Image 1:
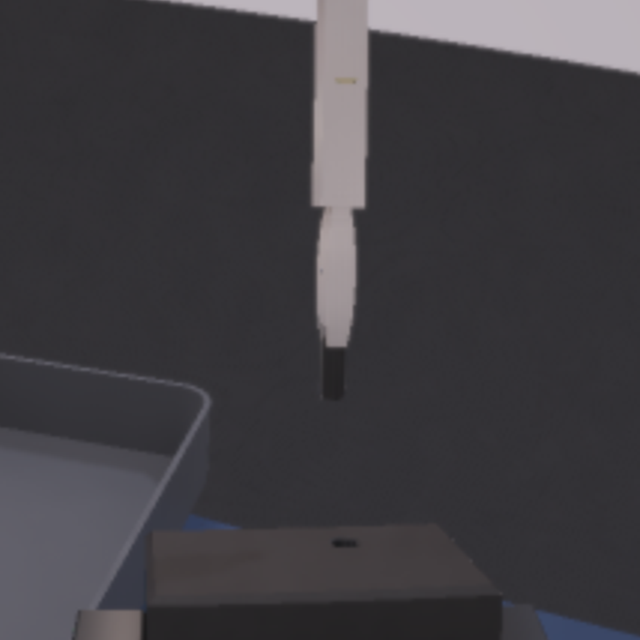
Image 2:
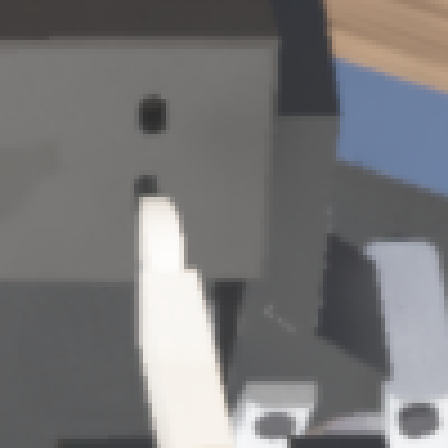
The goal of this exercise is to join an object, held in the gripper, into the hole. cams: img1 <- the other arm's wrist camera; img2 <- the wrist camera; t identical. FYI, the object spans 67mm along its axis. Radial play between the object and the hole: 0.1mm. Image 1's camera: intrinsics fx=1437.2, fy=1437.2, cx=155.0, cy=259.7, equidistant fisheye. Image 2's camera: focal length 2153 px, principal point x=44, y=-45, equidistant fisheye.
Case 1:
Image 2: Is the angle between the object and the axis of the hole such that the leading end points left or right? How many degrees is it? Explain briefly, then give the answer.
Leading end at x=146, y=191
30 mm back along its center line: x=188, y=410
If it were straight, that would be at x=172, y=411
The difference has a component of 16.1 px right
At about 15.09 px/mm, that's 16.1 / 15.09 = 1.1 mm
Its tail end leans asin(1.1 / 30) = 2° that way, so its leading end points left
=> left, 2°
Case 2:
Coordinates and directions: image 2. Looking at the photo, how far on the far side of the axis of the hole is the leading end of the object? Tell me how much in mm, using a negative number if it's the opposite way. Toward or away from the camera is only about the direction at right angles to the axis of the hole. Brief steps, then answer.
Image 2: leading end at x=146, y=191, hole at x=153, y=116
Image 1: leading end at x=331, y=397, hole at x=344, y=542
Let g be the gap along the axis, d the offset away from image 2's camera, and s the offset to the right in image 2
s ≈ -1.3 mm
In image 2 it looks 5.8 mm out along the axis: 0.46 g + 0.89 d + 0.01 s = 5.8
In image 1 it looks 12.8 mm out along the axis: 0.97 g - 0.23 d + 0.06 s = 12.8
Solving: g = 13.2 mm, d = -0.3 mm
=> -0.3
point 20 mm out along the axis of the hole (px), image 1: x=346, y=321
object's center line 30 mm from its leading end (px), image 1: x=341, y=58
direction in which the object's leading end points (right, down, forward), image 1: [-0.03, 1.00, 0.04]
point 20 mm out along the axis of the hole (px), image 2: x=168, y=236
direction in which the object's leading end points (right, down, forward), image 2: [-0.05, -0.39, 0.92]
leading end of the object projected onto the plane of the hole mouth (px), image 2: x=137, y=114
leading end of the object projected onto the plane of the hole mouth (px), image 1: x=330, y=542
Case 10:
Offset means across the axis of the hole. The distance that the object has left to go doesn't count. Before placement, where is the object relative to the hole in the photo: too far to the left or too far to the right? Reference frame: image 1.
It's too far to the left.
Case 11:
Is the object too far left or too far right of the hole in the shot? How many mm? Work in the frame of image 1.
Left, 1.3 mm
